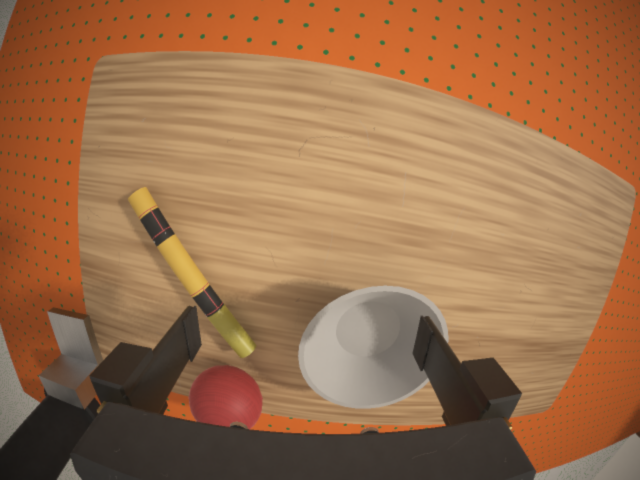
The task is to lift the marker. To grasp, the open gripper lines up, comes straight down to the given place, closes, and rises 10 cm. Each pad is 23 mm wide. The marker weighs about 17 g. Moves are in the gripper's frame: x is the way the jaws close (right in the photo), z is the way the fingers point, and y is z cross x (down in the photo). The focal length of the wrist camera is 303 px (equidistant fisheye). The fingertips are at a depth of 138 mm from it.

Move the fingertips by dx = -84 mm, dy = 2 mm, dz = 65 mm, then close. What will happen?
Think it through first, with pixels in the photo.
Open fingertips: [129, 271] and [264, 282]
Their height above the table: 7 mm
Way in: clear.
The fingers overlap it by 9 mm from their tips.
Width at the pads: 27 mm
Once gripped, the pads press on it head-on.
Weight: about 17 g
Center of mass: [190, 277], 1 mm horizontally from the middle of where it's gripped
The pads can hold that.
Answer: It's held firmly, and lifts cleanly.

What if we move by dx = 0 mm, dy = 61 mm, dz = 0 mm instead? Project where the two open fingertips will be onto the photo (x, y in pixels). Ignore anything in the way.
[214, 411] and [394, 418]

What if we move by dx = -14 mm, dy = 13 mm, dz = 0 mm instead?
[178, 343] and [385, 356]

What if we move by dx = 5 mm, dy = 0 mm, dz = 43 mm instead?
[231, 291] and [404, 298]

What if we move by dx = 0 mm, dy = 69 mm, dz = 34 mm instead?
[228, 385] and [382, 391]
